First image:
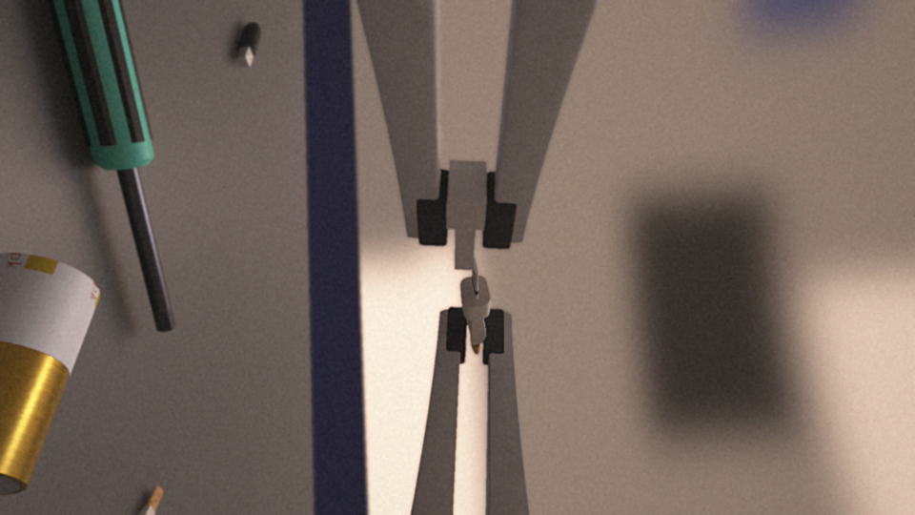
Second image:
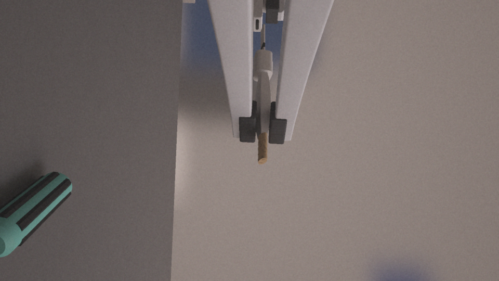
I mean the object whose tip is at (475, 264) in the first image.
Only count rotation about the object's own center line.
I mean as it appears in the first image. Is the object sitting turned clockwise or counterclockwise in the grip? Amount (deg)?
Counterclockwise, 14 degrees

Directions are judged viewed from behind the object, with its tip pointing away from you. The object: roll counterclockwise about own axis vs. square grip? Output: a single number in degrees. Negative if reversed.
-14

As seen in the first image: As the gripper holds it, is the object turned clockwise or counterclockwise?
Counterclockwise
